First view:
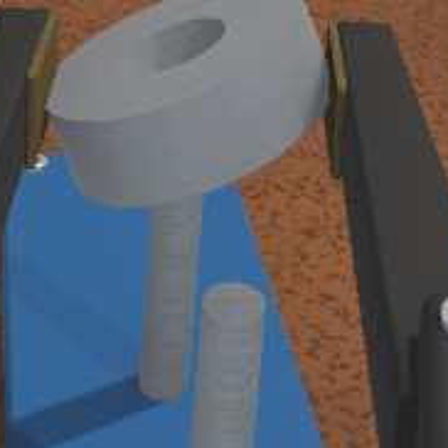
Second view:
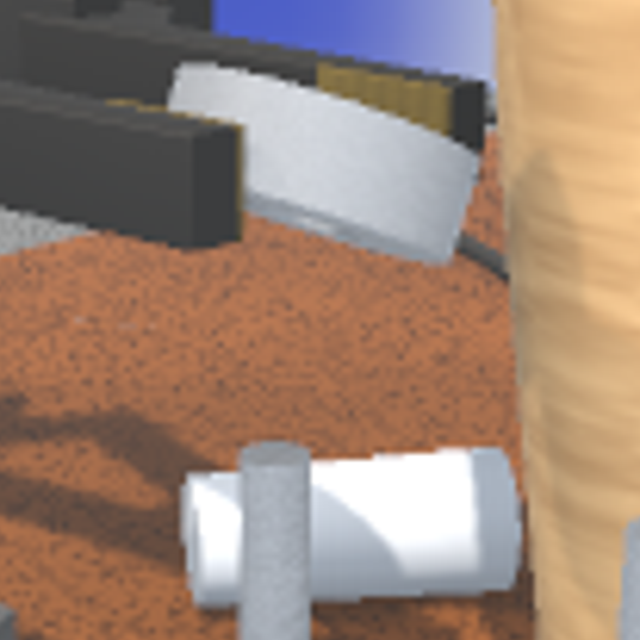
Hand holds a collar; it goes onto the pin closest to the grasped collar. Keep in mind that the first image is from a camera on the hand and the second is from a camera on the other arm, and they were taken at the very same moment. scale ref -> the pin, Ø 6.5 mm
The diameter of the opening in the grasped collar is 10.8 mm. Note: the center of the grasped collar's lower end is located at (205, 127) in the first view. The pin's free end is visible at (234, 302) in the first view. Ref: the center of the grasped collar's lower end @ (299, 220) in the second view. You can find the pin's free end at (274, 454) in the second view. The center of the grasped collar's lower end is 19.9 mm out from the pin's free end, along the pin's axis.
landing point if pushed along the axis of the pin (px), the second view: (298, 438)

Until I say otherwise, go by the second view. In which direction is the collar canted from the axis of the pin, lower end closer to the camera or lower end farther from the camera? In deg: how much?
closer, 17 degrees

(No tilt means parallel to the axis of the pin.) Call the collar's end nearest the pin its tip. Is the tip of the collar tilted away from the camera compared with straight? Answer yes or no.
no
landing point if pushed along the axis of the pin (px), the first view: (190, 305)
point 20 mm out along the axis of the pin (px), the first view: (250, 124)
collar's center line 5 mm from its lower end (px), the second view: (316, 163)
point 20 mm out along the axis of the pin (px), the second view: (274, 230)

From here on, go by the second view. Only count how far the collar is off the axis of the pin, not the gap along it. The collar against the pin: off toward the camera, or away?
away

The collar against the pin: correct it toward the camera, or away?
toward the camera
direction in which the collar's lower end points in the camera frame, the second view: [-0.29, 0.95, 0.14]
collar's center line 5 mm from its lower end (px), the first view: (188, 82)

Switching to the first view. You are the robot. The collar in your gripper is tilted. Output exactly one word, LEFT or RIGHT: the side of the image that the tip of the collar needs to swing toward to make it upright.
LEFT

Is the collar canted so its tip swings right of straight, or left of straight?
Right
